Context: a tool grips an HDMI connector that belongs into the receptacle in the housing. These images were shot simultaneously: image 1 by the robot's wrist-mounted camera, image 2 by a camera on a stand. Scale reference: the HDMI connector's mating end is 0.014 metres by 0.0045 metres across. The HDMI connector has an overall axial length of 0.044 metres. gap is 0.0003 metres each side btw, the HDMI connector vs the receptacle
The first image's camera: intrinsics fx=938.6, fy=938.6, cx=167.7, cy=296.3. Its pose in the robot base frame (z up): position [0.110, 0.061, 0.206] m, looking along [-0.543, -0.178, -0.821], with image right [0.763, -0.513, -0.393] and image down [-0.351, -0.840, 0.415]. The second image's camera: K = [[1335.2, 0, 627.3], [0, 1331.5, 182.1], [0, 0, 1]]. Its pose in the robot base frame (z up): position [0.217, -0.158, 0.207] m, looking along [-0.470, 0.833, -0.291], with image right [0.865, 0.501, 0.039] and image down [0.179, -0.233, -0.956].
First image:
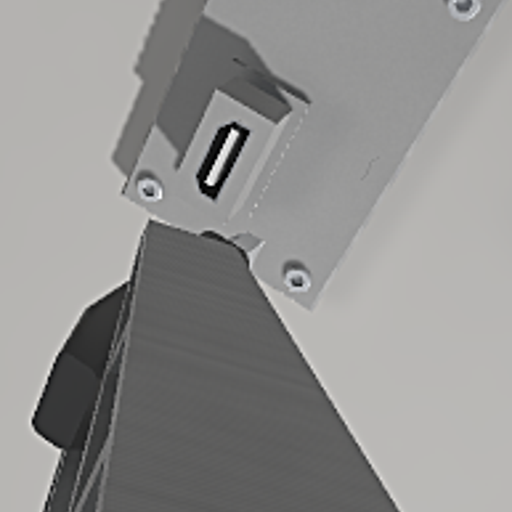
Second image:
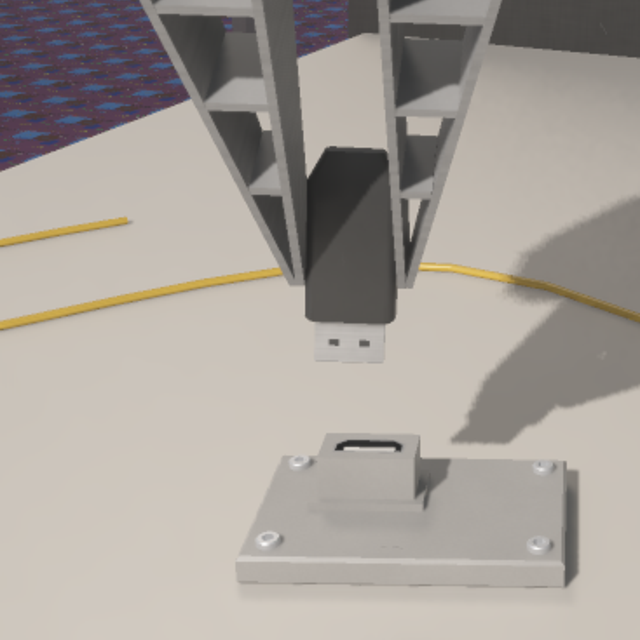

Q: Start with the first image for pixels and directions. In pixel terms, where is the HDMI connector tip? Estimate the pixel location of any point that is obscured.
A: [231, 271]
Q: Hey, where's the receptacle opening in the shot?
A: [220, 159]
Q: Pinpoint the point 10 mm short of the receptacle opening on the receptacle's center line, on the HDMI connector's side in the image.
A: [198, 177]
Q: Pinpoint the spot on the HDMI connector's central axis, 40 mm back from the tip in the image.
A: [84, 386]
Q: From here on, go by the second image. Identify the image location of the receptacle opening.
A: [369, 445]
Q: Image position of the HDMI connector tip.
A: [350, 359]
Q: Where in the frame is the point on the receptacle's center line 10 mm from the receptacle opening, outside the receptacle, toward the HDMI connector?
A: [368, 405]
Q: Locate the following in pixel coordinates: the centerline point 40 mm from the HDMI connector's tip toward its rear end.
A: [354, 170]
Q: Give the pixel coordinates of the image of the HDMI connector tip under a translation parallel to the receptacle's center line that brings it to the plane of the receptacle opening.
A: [352, 477]
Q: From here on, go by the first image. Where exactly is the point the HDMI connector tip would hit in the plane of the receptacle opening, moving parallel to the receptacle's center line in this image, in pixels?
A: [286, 208]
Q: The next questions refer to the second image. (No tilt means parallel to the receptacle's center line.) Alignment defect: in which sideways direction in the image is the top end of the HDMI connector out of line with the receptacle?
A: Right
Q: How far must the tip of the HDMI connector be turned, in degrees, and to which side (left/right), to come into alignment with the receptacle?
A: 3 degrees, right
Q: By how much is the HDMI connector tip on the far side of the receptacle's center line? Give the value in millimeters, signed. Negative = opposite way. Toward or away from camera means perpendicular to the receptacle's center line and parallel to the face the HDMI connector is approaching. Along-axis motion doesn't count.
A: -13.6
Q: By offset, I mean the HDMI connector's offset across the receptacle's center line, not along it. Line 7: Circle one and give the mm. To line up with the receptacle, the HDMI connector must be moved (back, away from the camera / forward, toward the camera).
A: Back, away from the camera, 13.6 mm
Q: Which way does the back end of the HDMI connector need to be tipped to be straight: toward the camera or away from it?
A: The back end needs to be tipped toward the camera.
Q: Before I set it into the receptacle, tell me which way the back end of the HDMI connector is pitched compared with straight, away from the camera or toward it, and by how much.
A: Away from the camera by 5°
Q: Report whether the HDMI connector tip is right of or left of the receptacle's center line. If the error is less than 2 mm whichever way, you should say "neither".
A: left
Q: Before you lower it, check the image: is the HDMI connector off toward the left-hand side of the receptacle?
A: Yes
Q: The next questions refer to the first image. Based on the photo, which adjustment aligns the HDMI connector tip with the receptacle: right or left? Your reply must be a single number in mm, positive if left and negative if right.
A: 12.2
